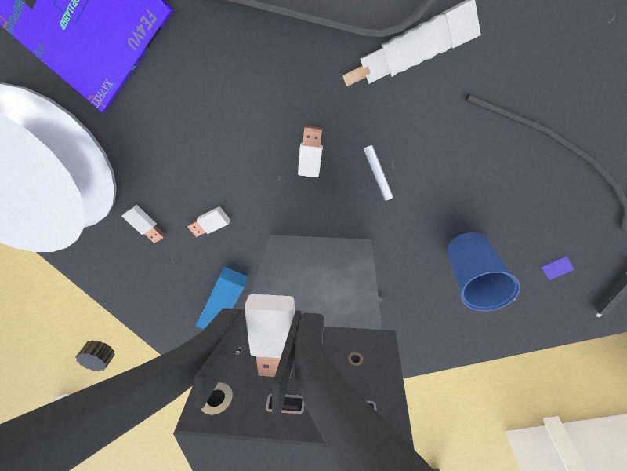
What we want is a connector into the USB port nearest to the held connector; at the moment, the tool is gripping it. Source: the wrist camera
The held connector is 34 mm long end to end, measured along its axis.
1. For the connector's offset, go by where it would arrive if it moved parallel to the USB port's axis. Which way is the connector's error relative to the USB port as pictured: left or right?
Left
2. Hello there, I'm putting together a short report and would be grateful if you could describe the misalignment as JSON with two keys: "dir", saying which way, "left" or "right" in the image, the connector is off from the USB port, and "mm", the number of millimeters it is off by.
{"dir": "left", "mm": 2.5}
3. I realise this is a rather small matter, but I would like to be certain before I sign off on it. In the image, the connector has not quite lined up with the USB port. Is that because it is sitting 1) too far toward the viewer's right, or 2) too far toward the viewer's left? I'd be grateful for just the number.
2
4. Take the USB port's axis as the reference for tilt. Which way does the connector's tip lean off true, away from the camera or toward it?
Toward
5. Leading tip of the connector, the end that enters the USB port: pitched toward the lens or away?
Toward the lens
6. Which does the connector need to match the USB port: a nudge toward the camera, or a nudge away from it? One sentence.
It needs a nudge toward the camera.
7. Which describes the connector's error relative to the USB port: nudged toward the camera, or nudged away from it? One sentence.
It's nudged away from the camera.
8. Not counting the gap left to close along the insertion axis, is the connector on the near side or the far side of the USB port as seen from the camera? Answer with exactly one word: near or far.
far
